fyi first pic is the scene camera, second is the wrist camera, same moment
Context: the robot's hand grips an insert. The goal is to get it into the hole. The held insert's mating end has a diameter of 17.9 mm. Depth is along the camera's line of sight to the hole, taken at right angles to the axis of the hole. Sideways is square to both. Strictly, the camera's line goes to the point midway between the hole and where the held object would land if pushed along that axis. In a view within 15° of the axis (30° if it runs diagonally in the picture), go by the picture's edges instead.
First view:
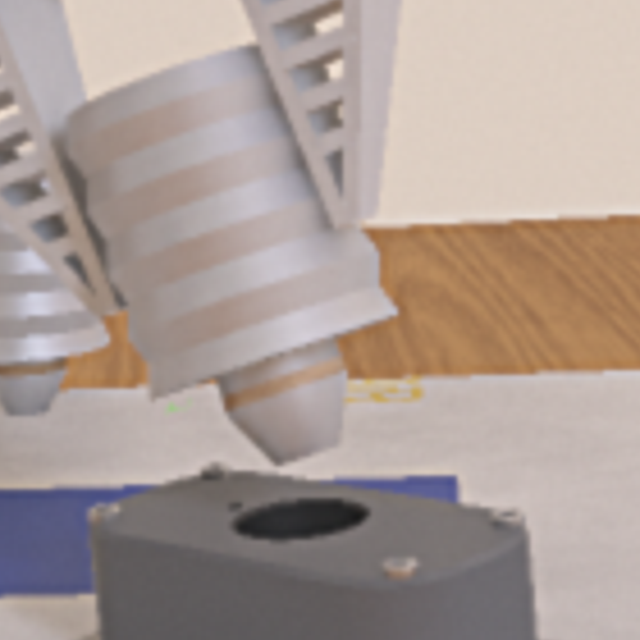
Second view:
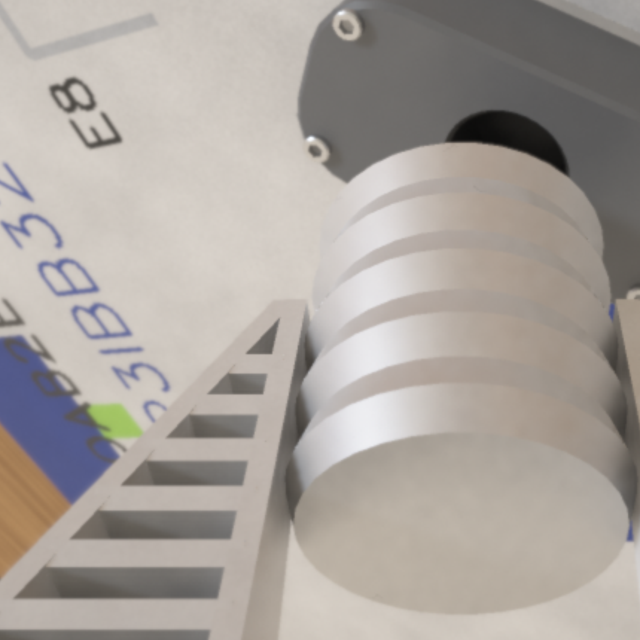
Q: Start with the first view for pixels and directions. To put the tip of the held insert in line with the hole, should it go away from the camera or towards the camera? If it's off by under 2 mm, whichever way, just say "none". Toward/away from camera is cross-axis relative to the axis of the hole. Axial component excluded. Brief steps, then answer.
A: The first view: tip at [307, 455], hole at [300, 518]
The second view: tip at [461, 184], hole at [504, 168]
Let g be the gap along the axis, d the offset away from the first view's camera, and s the offset to the right in the first view
s ≈ 1.9 mm
In the first view it looks 8.5 mm out along the axis: 0.96 g + 0.29 d = 8.5
In the second view it looks -4.4 mm across the axis (right is positive): 0.75 d - 0.67 s = -4.4
Solving: g = 10.1 mm, d = -4.2 mm
Answer: away
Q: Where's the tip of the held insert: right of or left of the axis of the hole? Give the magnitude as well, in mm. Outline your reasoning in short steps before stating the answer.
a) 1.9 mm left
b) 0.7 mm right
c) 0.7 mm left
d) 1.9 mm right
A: Tip at [307, 455], hole at [300, 518]
Gap along the axis ≈ 10.1 mm
Pushed straight in, it lands at [314, 526]
Its miss has a component of 13.7 px right
Scale that way ≈ 7.09 px/mm
Offset = 13.7 / 7.09 = 1.9 mm
Answer: d
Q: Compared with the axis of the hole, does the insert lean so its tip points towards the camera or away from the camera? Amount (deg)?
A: 14 degrees towards
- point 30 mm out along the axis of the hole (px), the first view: [280, 312]
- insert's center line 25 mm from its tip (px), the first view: [250, 286]
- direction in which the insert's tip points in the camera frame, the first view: [0.32, 0.94, -0.13]
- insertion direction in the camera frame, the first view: [0.09, 0.99, 0.11]
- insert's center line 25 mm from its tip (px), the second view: [461, 313]
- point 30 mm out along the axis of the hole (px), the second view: [439, 289]
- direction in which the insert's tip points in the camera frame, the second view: [0.00, -0.68, 0.73]
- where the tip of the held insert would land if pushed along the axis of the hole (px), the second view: [482, 148]
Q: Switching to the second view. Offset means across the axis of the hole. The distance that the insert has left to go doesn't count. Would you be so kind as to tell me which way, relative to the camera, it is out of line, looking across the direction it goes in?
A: Toward the camera
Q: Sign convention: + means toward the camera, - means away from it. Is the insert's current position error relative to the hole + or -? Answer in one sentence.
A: The error is +.
